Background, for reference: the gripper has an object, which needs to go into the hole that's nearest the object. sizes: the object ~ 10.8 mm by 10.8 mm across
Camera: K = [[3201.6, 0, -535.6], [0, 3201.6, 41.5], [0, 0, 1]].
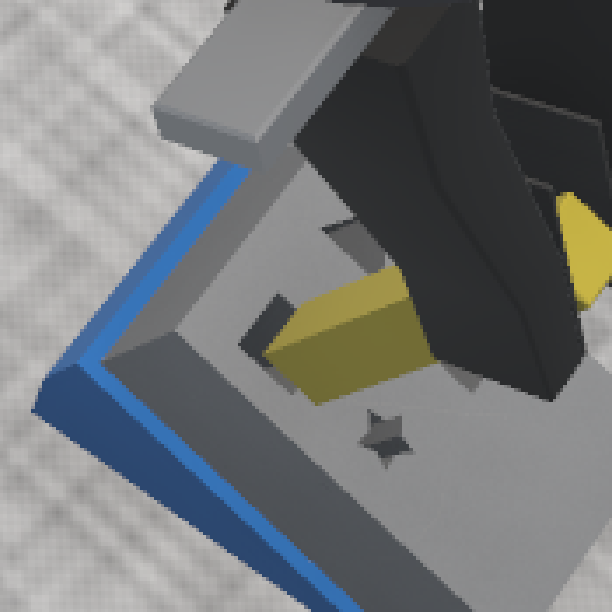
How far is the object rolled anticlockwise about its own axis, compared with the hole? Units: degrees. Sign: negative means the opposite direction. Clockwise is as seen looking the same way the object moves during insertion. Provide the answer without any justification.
0

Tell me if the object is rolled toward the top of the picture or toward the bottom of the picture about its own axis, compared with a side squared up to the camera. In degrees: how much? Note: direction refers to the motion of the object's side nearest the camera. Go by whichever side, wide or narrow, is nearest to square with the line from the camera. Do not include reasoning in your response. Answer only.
Down, 27°

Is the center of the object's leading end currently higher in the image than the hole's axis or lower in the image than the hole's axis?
Lower

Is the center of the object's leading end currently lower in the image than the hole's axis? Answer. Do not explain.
Yes

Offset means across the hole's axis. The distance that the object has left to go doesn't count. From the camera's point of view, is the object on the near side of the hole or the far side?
The far side.

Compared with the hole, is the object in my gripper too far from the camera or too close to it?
It's too far from the camera.
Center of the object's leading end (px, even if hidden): (307, 354)
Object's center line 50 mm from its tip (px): (496, 281)
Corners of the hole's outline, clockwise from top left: (277, 292), (332, 343), (292, 396), (237, 344)
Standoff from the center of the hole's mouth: 0.24 cm
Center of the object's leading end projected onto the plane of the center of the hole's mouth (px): (299, 357)
